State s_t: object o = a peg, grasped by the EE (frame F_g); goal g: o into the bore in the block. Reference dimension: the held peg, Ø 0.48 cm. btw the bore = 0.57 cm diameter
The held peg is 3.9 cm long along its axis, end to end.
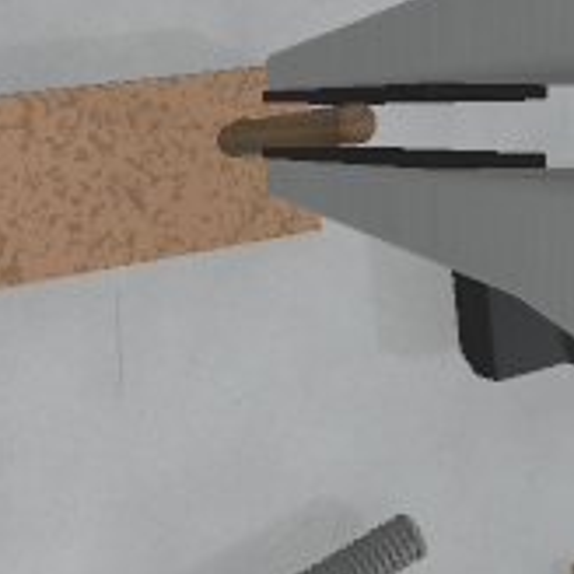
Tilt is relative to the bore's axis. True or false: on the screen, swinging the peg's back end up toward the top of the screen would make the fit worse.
True
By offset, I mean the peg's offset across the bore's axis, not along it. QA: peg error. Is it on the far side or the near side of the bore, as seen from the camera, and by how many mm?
Near side, 4.8 mm
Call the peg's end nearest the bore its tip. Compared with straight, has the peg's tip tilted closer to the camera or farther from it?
Farther from the camera.
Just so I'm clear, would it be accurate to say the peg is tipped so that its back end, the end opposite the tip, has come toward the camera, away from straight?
Yes
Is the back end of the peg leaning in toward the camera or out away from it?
toward
